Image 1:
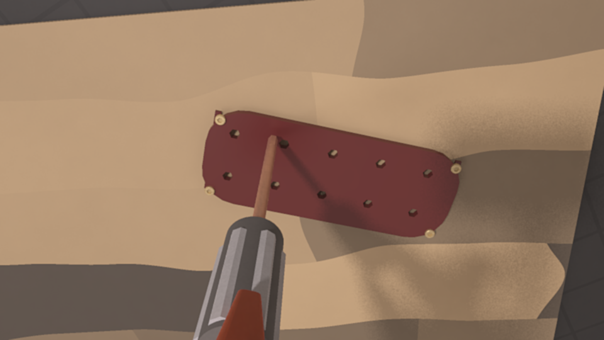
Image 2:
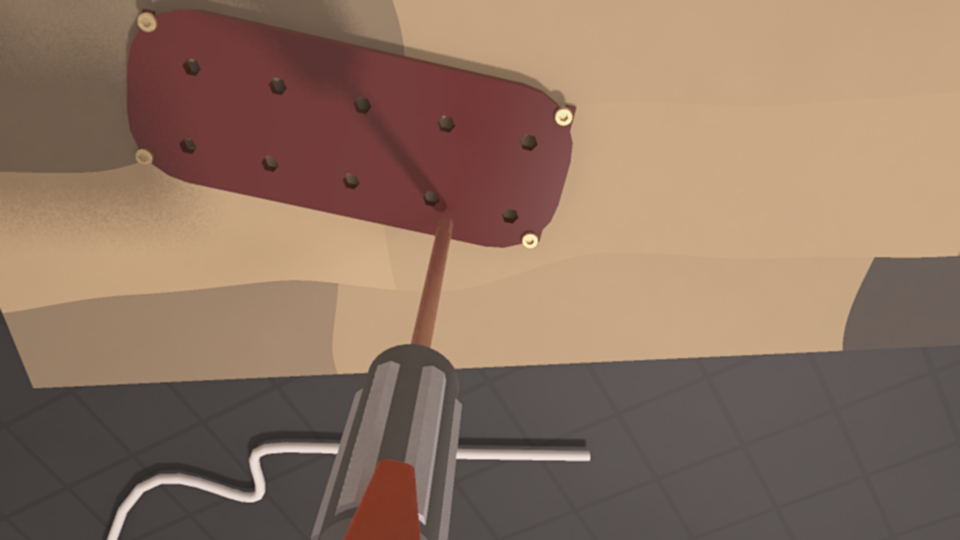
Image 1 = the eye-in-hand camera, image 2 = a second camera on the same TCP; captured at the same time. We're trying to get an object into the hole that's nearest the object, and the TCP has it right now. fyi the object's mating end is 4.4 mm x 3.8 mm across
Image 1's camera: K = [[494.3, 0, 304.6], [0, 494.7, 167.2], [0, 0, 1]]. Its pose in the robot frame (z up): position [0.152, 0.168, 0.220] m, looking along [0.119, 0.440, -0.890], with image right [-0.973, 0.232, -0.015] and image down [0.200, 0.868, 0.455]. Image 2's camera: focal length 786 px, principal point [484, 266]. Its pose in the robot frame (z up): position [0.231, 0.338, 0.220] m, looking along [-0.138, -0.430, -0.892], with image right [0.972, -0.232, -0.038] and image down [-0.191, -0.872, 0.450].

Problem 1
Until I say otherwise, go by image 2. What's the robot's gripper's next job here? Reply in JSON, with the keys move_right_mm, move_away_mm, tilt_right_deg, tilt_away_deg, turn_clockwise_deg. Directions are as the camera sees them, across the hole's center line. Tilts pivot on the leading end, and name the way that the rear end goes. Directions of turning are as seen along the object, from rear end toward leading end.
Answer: {"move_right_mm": -5.8, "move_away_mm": -3.8, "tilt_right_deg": 0, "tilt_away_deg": 0, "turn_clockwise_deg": -1}
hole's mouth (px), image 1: [284, 144]
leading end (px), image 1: [273, 139]
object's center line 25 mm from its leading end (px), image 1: [268, 163]
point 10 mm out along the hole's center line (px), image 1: [282, 153]
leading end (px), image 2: [445, 222]
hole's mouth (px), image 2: [431, 199]
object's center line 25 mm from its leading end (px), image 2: [438, 260]
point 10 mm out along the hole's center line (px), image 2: [427, 212]
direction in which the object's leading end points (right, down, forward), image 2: [0.04, -0.45, 0.89]
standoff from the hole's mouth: 5.5 mm
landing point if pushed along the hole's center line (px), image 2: [447, 215]
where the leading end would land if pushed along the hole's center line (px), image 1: [273, 134]
